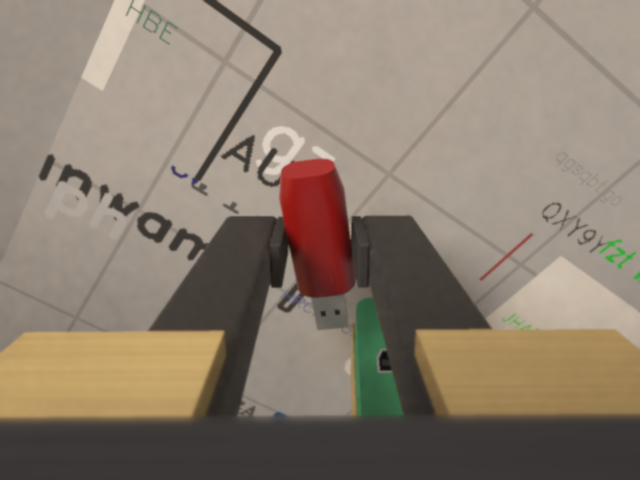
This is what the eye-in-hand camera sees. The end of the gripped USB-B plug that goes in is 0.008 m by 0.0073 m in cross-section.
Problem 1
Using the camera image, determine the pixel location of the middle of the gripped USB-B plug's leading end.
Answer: (332, 319)
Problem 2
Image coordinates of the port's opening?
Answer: (393, 360)
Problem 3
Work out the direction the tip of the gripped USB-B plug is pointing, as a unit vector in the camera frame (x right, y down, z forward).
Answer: [0.14, 0.82, 0.55]
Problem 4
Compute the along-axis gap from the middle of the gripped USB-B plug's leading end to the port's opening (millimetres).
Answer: 13.8
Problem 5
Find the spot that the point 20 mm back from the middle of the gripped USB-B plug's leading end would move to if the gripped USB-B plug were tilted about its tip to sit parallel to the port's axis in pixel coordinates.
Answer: (333, 256)
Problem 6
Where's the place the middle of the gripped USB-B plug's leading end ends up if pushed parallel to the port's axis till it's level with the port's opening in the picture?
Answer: (332, 357)
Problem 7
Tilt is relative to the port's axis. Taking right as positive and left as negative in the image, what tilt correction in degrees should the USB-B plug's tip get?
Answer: -7°
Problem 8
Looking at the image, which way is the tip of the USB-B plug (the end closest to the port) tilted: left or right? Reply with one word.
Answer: right
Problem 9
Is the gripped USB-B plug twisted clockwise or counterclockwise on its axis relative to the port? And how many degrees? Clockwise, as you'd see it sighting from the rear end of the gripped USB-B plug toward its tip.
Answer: 2° counterclockwise
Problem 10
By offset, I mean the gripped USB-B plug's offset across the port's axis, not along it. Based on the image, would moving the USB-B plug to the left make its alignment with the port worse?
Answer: Yes
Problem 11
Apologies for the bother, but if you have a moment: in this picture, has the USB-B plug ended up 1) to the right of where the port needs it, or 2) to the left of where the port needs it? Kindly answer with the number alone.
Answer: 2
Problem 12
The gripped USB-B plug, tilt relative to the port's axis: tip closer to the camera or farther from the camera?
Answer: Farther
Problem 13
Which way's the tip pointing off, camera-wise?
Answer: Away from the camera.
